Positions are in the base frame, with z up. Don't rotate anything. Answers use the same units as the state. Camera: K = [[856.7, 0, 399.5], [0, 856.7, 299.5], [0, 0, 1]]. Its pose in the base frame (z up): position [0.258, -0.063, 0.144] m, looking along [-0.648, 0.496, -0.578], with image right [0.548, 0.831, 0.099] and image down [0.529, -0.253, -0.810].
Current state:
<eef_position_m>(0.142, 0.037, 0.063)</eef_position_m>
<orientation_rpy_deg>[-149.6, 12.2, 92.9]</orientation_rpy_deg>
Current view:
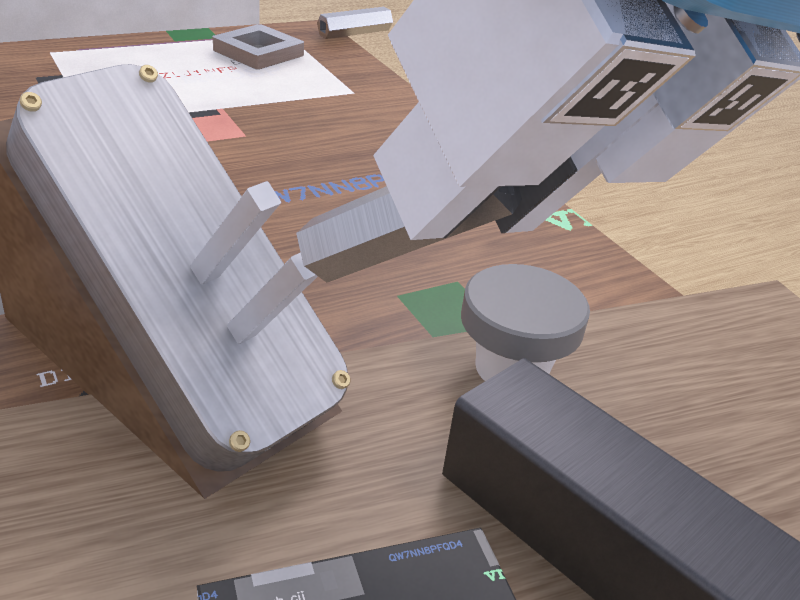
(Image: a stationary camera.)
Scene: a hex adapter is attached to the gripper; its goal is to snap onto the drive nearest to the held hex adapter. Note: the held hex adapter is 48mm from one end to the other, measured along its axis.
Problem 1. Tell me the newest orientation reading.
[-149.6, 12.2, 92.9]

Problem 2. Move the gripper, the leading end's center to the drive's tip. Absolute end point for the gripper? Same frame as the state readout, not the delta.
(0.136, 0.038, 0.055)
